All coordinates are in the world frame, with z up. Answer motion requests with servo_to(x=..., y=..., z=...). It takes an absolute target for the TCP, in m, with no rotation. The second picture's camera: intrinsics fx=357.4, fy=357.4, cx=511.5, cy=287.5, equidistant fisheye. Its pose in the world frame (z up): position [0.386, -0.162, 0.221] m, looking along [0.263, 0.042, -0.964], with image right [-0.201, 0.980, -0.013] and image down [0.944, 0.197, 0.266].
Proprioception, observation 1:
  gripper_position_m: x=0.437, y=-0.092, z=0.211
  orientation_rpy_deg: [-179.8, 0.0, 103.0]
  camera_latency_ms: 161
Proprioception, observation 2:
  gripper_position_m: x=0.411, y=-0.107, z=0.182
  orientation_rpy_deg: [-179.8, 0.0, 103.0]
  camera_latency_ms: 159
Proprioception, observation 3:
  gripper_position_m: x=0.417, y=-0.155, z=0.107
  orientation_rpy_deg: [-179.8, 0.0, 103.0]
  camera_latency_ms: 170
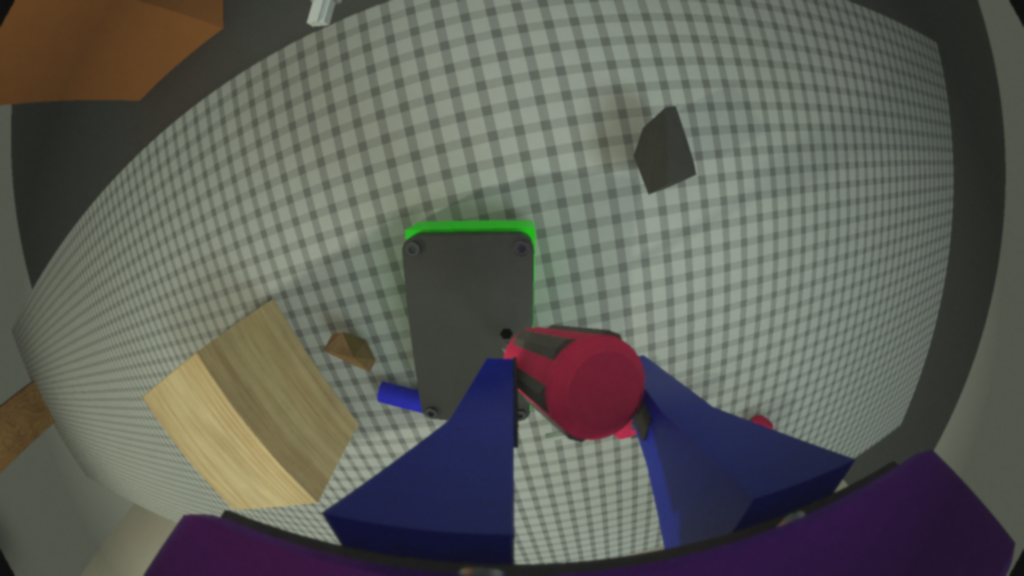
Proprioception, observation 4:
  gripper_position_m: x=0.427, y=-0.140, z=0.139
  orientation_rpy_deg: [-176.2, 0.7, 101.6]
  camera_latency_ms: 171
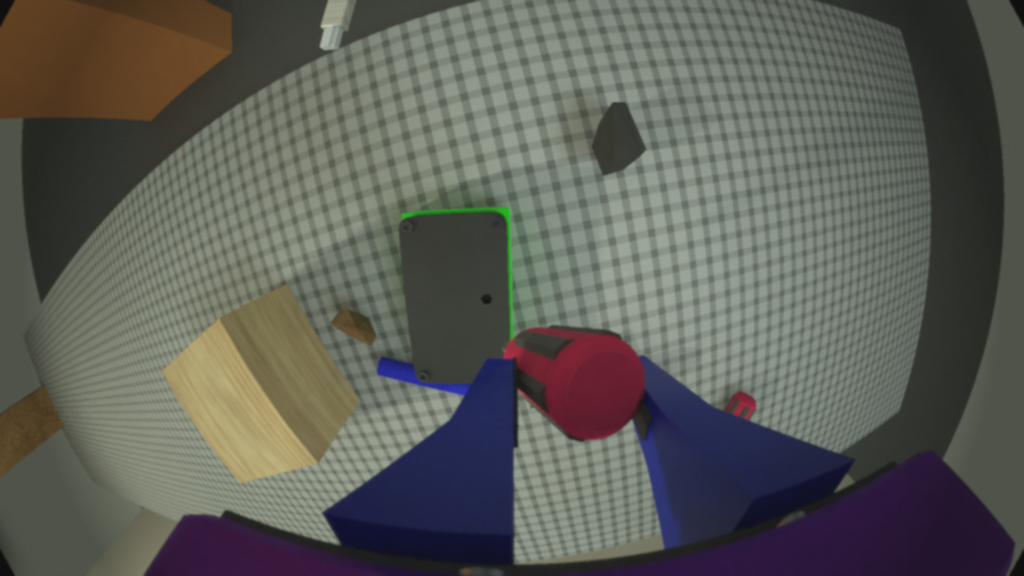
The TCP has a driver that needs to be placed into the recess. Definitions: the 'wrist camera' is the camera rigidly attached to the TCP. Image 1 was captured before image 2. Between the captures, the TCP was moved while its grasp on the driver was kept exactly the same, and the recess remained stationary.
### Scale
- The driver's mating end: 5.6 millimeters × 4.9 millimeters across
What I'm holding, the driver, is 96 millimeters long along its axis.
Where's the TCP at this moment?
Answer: x=0.427, y=-0.140, z=0.139

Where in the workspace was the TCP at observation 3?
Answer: x=0.417, y=-0.155, z=0.107

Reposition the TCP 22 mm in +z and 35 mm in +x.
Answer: servo_to(x=0.462, y=-0.140, z=0.161)
